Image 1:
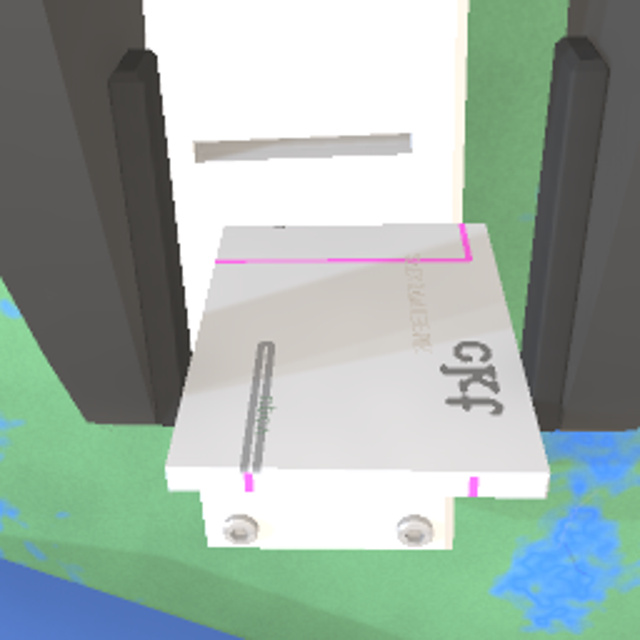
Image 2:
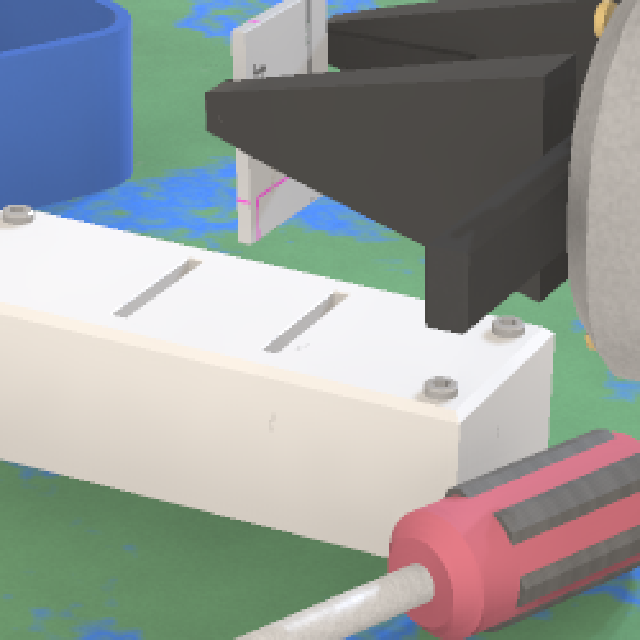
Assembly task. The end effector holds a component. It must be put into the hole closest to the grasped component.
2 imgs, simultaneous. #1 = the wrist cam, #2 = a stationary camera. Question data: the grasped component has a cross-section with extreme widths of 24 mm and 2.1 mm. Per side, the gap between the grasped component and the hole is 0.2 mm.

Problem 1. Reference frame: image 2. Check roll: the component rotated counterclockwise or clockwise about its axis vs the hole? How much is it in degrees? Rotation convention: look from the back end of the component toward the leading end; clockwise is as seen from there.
clockwise, 1.6°
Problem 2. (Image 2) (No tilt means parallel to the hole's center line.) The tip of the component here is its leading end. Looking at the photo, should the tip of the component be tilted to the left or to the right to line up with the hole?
To the left.
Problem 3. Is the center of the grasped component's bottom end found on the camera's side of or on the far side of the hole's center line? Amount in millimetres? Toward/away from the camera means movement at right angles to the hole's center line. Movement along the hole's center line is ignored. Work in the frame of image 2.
camera's side, 5 mm
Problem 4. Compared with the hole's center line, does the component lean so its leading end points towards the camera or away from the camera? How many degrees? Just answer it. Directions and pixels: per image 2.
towards, 0.7°
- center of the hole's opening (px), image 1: (301, 149)
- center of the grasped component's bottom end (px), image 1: (352, 233)
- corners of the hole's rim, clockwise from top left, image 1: (192, 143), (412, 133), (412, 155), (195, 163)
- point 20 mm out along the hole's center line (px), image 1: (290, 232)
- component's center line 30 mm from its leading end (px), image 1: (353, 462)
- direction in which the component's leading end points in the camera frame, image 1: [0.08, -0.51, 0.85]
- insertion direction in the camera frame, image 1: [0.09, -0.48, 0.87]
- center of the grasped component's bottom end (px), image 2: (285, 216)
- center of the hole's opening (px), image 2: (305, 321)
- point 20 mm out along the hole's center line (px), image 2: (307, 198)
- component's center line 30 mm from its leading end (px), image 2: (280, 20)
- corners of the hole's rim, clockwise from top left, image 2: (260, 349), (334, 291), (348, 294), (275, 352)
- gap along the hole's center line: 19 mm
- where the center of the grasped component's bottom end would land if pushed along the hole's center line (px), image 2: (283, 333)
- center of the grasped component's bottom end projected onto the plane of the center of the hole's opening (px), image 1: (353, 153)
